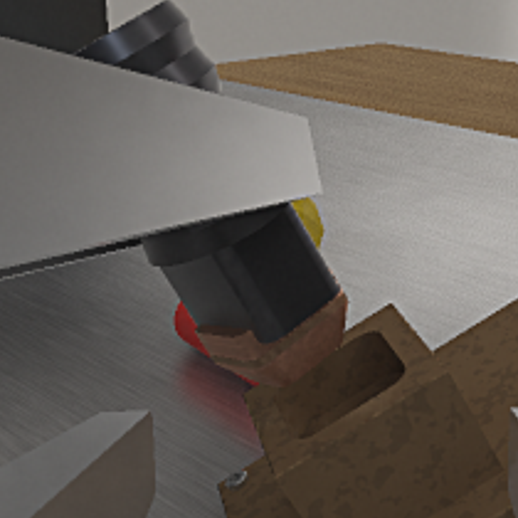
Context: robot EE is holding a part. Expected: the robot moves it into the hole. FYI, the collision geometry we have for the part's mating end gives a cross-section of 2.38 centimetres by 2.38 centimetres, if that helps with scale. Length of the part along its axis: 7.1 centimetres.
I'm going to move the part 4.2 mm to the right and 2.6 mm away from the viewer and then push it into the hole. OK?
Not yet. Tilt the part's tail end 6.9° toward the viewer, pivoting on its tip. Roll it 22.2° clockwise, as seen from its tail end. Then make that move, and push it straight in.

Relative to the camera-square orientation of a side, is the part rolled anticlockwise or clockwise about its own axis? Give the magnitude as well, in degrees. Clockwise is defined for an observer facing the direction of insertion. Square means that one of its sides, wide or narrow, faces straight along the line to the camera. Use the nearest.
20.6° anticlockwise

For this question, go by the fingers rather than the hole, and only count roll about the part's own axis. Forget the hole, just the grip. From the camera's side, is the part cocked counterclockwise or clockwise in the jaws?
clockwise

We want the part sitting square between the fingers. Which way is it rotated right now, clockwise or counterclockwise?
Right now it's rotated clockwise, by 26.1°.

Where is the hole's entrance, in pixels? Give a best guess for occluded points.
[337, 383]

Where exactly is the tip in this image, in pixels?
[298, 361]

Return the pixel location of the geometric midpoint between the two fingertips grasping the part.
[211, 189]

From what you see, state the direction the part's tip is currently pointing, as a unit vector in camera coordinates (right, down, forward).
[0.48, 0.81, 0.35]

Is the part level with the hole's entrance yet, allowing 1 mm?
No

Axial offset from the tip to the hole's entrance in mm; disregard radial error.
10.1 mm
